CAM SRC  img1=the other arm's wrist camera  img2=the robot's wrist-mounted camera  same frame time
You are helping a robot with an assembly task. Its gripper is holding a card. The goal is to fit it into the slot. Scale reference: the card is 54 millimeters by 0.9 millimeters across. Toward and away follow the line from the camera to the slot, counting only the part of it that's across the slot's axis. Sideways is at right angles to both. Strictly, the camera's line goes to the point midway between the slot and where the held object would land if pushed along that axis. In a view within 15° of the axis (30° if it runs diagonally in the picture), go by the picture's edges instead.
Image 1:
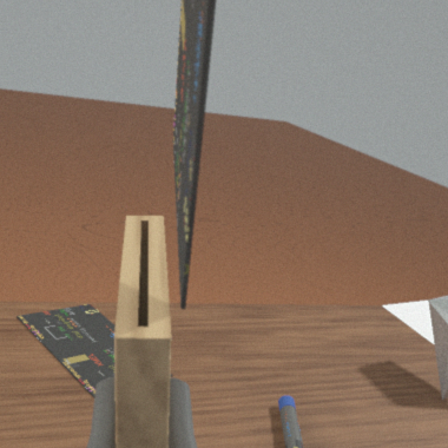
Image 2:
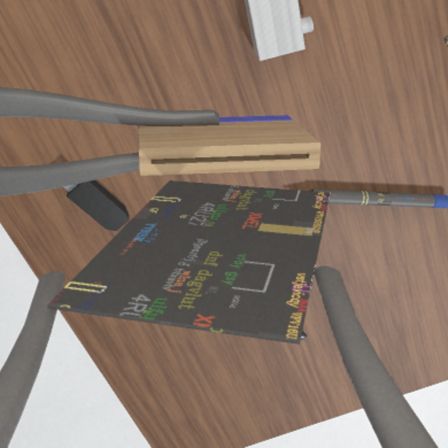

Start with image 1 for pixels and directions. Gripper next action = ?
Swing the card's back end 21° further from the camera, pivoting on its tip. Shift the card 7.0 mm to the left and 4.2 mm nearer to the camera. Then slide it straight in.
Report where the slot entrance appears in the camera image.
(144, 263)
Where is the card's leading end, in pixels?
(178, 213)
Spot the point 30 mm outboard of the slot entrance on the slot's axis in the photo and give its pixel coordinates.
(145, 120)
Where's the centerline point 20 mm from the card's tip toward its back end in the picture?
(184, 131)
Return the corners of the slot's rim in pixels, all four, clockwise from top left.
(141, 221), (148, 221), (148, 325), (137, 325)
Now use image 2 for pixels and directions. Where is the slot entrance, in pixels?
(230, 158)
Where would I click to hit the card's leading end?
(247, 187)
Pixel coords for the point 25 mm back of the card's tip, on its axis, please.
(230, 214)
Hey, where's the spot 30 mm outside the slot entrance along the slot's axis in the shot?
(246, 186)
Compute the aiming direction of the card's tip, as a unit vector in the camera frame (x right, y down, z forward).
[0.28, -0.31, 0.91]
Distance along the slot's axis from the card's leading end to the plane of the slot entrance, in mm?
9.8 mm
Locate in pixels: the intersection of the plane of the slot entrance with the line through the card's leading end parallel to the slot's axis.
(242, 178)
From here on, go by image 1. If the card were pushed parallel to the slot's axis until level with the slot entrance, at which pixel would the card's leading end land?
(176, 256)
